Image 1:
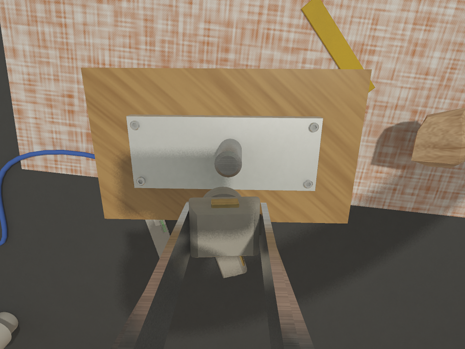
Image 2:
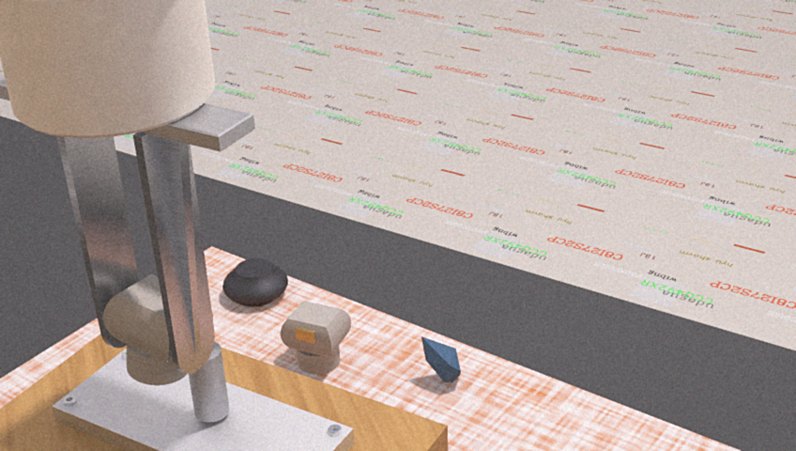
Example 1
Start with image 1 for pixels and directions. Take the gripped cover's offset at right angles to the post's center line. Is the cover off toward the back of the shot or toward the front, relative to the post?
Toward the back

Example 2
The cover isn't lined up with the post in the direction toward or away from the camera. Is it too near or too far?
Too far

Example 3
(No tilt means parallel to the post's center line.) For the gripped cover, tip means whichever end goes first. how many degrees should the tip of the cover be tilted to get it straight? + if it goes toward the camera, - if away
+6.5°

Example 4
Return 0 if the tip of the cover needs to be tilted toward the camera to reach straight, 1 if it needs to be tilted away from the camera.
0

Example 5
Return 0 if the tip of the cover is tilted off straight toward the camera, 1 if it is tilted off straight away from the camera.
1

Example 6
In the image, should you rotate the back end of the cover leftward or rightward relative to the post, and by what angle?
Leftward, 5.1°

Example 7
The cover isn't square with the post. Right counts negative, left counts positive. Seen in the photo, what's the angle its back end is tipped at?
-5.1°

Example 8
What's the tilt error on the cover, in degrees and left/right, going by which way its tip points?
5.1° left
